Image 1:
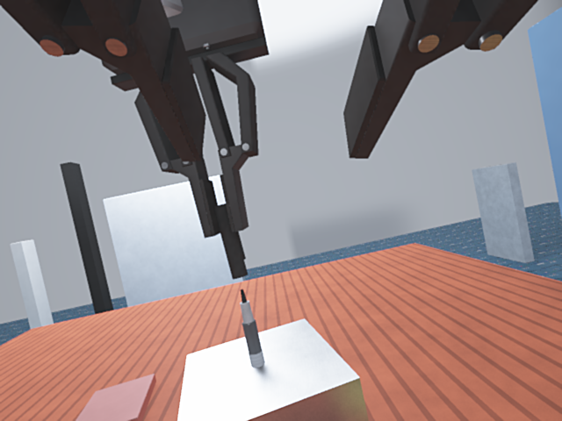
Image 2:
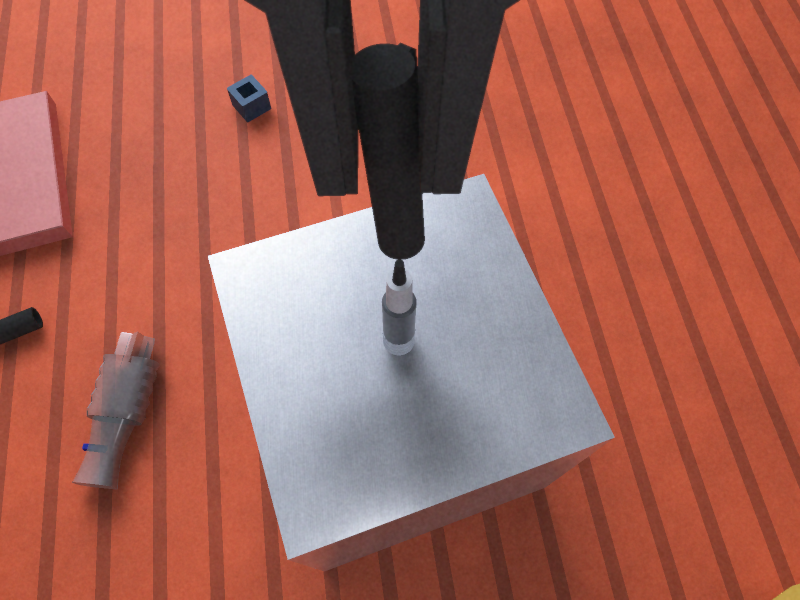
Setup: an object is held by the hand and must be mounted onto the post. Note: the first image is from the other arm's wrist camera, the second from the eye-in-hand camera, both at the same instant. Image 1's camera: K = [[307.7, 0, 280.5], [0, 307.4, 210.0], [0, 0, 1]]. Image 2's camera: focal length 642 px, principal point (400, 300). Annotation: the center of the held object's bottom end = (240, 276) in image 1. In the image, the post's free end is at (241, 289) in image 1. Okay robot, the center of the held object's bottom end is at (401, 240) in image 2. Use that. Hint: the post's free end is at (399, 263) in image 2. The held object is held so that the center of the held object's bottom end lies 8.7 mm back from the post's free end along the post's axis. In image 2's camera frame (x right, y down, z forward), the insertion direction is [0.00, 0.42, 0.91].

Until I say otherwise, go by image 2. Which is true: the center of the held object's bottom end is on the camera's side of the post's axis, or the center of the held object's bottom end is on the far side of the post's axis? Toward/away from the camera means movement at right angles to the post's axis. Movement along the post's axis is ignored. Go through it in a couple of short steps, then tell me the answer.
Image 2: lower end at (401, 240), post at (399, 263)
Image 1: lower end at (240, 276), post at (241, 289)
Let g be the gap along the axis, d the offset away from image 2's camera, and s the offset to the right in image 2
s ≈ 0.4 mm
In image 2 it looks 5.5 mm out along the axis: 0.47 g + 0.88 d = 5.5
In image 1 it looks 8.8 mm out along the axis: 0.97 g + 0.24 d - 0.07 s = 8.8
Solving: g = 8.7 mm, d = 1.6 mm
Answer: Far side
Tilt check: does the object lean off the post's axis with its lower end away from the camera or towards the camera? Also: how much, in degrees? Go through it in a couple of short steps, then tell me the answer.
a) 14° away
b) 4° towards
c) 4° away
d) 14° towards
If it were straight, the object would be seen about 30° from end-on
It's seen about 34° from end-on
Its back end leans 34 - 30 = 4° away from the camera, so its lower end points towards the camera
Answer: b
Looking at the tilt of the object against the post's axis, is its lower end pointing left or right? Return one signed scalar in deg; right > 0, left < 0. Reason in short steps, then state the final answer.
Lower end at (401, 240)
50 mm back along its center line: (383, 81)
If it were straight, that would be at (403, 95)
The difference has a component of 20.2 px left
At about 5.73 px/mm, that's 20.2 / 5.73 = 3.5 mm
Its back end leans asin(3.5 / 50) = 4° that way, so its lower end points right
Answer: +4
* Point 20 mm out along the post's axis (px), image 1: (235, 262)
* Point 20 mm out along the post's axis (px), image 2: (399, 221)
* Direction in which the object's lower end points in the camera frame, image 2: [0.07, 0.48, 0.88]
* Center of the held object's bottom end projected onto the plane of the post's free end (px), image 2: (401, 257)
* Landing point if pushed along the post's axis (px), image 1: (242, 288)
